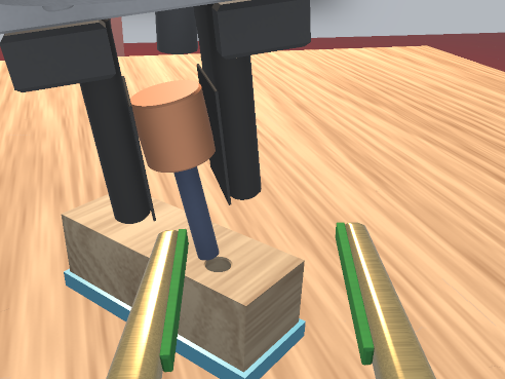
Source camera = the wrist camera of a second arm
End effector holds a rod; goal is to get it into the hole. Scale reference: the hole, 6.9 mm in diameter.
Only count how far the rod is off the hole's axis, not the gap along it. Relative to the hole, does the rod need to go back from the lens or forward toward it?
Forward toward the lens, 4 mm.
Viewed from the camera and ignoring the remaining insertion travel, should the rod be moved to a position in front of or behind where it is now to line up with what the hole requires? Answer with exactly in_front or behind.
in_front
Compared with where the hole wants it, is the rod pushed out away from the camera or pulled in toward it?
Pushed out
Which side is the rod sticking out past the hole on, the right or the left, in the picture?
left
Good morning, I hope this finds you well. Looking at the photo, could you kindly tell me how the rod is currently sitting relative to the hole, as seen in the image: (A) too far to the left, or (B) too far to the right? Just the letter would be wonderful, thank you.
A
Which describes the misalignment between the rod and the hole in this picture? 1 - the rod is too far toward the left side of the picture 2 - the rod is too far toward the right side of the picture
1
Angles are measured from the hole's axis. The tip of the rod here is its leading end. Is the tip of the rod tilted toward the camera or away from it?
away
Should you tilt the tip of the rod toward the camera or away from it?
toward
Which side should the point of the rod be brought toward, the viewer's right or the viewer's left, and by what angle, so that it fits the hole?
The viewer's left, 12.3°
